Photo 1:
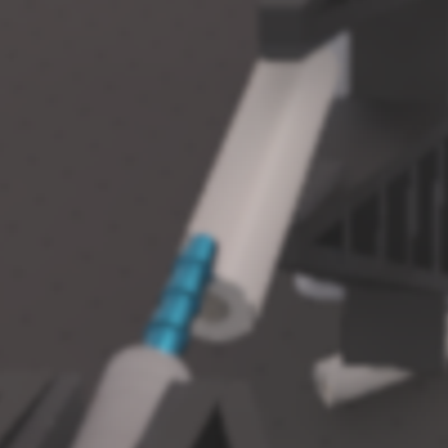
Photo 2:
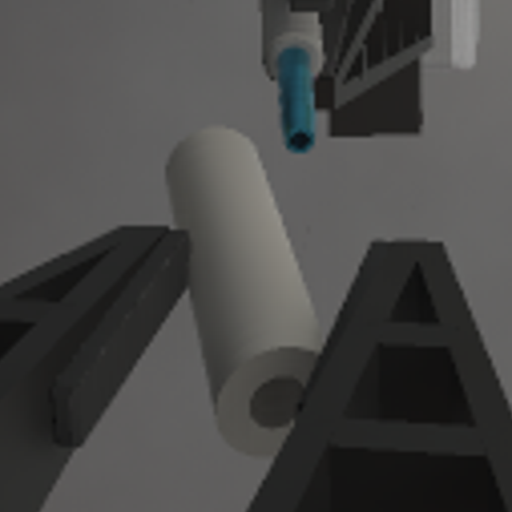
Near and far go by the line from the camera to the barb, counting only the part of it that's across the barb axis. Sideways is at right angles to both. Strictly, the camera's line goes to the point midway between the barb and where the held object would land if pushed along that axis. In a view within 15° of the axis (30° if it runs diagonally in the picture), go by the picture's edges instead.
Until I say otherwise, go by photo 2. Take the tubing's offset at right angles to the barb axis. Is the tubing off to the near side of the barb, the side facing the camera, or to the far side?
far
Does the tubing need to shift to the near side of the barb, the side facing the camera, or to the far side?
near
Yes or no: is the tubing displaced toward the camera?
No
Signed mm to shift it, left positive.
-10 mm
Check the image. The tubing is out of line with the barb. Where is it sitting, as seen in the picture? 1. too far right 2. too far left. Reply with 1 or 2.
2
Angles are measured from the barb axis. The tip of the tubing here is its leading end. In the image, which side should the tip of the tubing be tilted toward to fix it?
Right
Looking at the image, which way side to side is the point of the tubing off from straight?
Left
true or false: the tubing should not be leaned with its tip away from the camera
true
